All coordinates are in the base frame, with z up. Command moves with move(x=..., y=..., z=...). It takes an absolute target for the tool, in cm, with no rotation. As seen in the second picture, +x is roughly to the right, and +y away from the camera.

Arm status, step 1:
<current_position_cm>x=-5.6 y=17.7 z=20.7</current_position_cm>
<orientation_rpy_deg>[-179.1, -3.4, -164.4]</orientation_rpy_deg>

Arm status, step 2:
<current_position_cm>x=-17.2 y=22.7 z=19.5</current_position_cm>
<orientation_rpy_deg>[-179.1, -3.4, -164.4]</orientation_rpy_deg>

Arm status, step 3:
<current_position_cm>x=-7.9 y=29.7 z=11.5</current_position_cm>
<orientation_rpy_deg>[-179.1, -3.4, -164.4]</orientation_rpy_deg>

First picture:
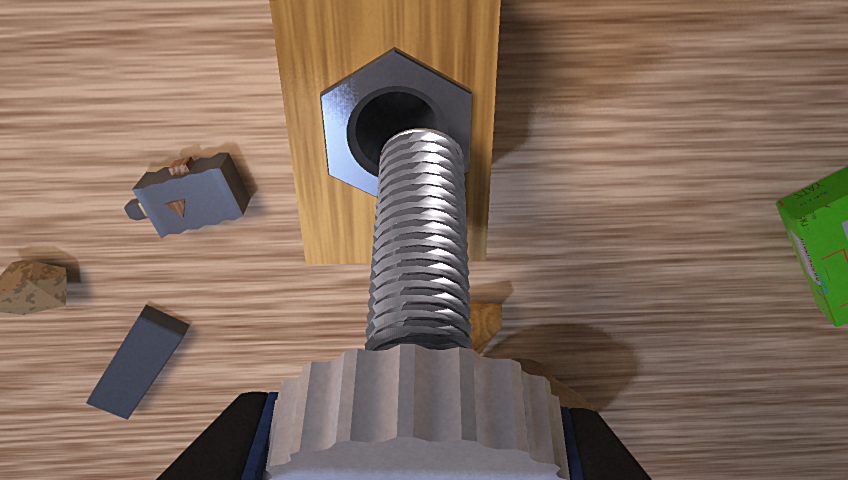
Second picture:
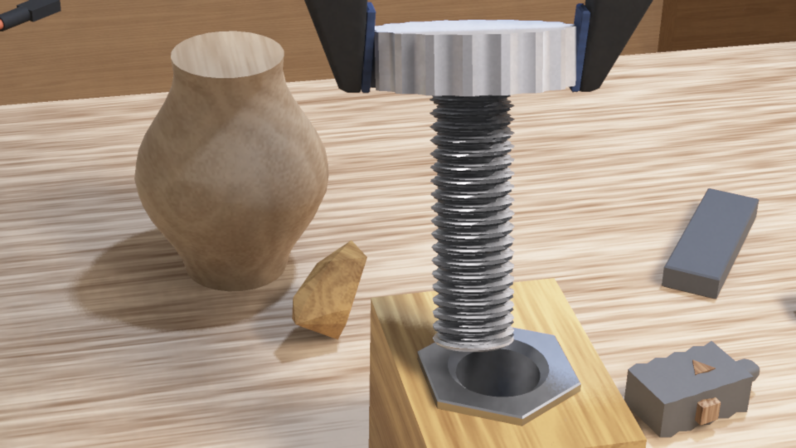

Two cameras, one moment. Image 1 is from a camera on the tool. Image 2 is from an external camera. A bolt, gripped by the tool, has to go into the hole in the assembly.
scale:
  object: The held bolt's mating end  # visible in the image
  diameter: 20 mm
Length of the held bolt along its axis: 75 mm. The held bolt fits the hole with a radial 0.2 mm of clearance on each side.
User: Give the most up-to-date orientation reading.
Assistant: [-179.1, -3.4, -164.4]
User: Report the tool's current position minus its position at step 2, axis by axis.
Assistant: x=9.3 y=7.0 z=-8.0
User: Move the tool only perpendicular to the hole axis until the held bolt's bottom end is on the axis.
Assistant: move(x=-7.3, y=29.6, z=11.5)
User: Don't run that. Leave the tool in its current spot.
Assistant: move(x=-7.9, y=29.7, z=11.5)
